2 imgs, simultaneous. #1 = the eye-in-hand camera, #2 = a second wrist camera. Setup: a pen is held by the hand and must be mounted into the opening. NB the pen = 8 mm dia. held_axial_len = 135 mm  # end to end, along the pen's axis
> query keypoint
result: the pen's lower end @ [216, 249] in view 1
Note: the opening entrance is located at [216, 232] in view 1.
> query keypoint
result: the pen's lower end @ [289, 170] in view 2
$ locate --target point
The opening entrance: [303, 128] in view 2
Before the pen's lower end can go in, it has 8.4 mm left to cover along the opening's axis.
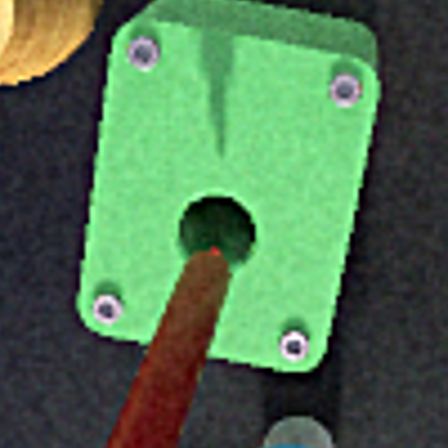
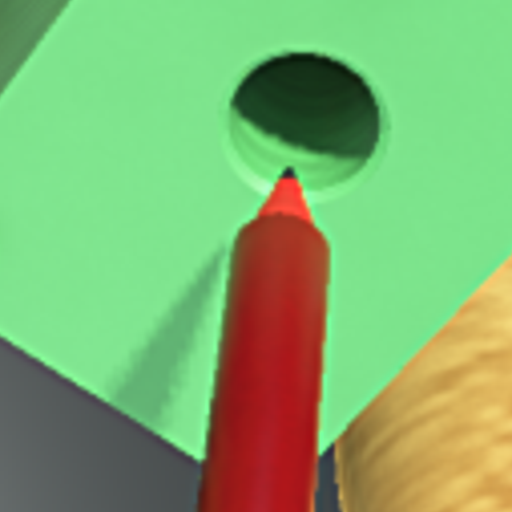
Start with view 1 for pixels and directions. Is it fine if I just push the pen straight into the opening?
Yes. It's lined up and straight, so slide it straight in.
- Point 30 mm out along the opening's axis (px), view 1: [194, 290]
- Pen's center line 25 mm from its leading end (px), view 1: [197, 300]
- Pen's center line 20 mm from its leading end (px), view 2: [276, 302]
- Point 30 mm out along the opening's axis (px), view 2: [282, 321]
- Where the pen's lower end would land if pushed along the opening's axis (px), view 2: [295, 120]
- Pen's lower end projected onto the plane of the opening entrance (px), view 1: [221, 234]
